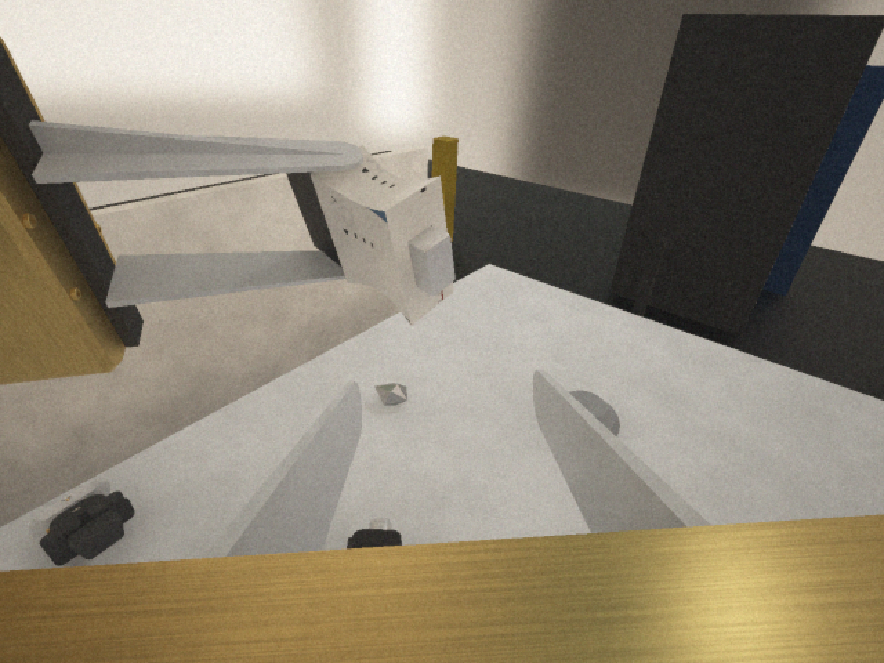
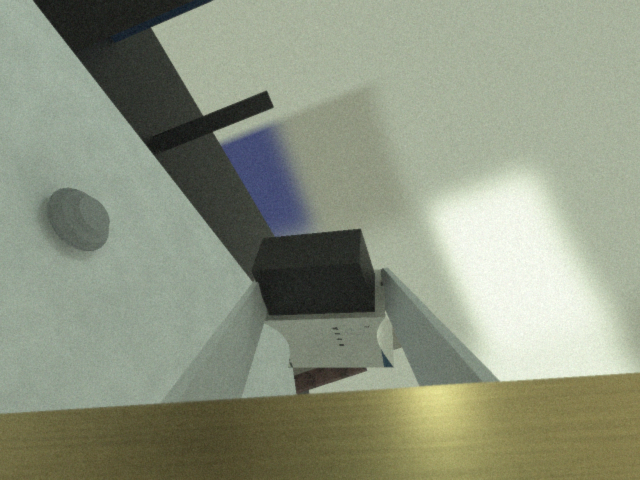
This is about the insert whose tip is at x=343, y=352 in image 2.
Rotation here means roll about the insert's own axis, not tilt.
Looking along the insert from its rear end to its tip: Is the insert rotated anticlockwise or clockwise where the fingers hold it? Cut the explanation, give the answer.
clockwise
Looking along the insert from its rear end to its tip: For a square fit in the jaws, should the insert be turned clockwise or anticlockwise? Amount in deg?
anticlockwise, 9°
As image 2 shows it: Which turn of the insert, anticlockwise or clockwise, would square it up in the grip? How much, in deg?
anticlockwise, 9°
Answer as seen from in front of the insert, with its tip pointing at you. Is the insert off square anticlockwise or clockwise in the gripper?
anticlockwise
